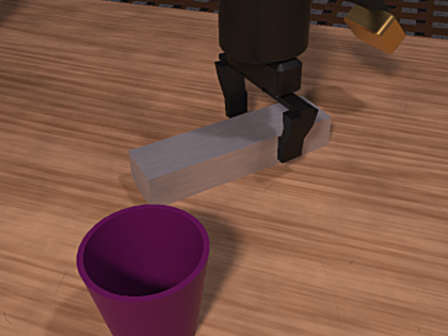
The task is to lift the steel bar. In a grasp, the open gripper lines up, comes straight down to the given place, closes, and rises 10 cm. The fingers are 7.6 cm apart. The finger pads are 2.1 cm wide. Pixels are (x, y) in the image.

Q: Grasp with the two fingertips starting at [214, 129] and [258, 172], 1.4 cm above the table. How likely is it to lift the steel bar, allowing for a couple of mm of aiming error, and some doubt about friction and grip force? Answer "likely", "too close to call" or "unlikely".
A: too close to call
